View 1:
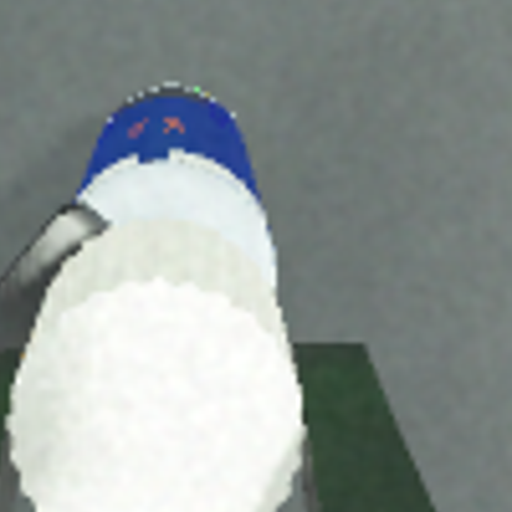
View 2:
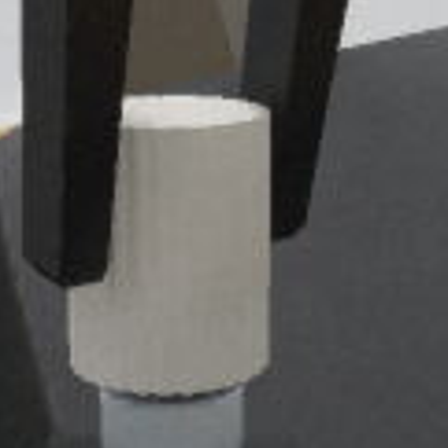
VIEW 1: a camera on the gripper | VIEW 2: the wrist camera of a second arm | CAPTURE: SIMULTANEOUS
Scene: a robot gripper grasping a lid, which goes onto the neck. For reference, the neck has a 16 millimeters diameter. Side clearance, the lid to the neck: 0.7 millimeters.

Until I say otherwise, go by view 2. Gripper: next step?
It's lined up and straight, so guide it straight on.
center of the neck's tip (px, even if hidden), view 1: x=162, y=333
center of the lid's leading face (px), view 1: x=160, y=338
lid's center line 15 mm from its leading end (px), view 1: x=158, y=382
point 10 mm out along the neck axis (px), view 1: x=161, y=360
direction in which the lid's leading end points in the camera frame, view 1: [0.02, -0.02, 1.00]
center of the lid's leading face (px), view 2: x=169, y=358
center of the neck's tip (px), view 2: x=171, y=381
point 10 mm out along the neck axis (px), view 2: x=170, y=296
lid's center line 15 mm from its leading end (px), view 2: x=167, y=228
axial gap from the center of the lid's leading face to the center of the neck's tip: 2.7 mm
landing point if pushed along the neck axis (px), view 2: x=169, y=381
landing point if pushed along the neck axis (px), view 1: x=161, y=331
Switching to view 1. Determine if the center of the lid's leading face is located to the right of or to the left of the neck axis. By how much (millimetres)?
left, 0.2 mm
